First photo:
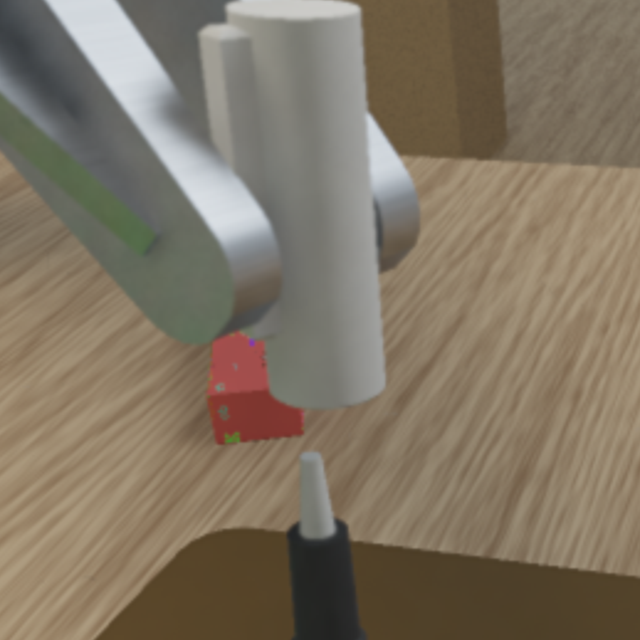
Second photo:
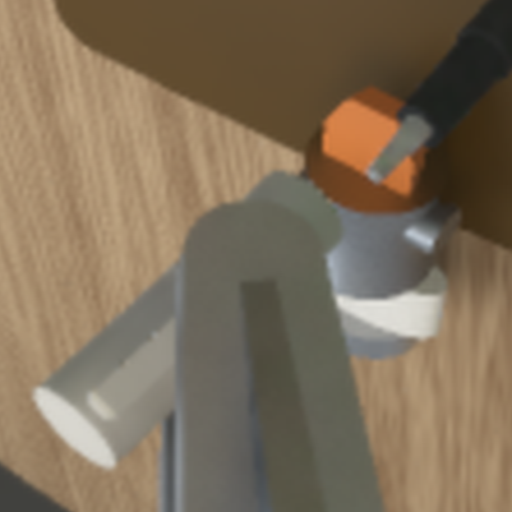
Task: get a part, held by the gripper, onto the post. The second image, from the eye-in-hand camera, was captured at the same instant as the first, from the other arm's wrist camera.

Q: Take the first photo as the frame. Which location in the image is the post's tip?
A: (310, 456)
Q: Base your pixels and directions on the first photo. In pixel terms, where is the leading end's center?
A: (328, 388)
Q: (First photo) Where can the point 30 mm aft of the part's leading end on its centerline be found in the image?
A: (295, 24)
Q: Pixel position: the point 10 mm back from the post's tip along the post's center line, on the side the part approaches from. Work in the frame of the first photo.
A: (300, 352)
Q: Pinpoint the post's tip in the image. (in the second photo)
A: (373, 175)
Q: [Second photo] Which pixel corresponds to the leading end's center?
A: (305, 207)
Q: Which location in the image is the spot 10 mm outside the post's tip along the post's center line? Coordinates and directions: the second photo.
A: (310, 242)
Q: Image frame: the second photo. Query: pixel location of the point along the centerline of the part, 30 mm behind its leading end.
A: (83, 419)
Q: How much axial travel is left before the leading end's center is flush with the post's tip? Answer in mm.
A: 7 mm
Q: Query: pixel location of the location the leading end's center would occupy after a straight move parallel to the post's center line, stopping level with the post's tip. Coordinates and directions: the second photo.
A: (351, 159)
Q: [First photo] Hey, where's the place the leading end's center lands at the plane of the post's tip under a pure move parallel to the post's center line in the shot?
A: (335, 463)
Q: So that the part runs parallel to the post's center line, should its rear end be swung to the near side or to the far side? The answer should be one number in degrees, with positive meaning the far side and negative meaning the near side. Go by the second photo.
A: 0.0
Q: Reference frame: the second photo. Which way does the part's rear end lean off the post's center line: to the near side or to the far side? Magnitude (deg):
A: 0.0°
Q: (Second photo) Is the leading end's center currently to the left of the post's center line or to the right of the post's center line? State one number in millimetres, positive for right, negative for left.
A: -3
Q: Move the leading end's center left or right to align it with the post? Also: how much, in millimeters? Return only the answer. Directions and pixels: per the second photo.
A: Right, 3 mm
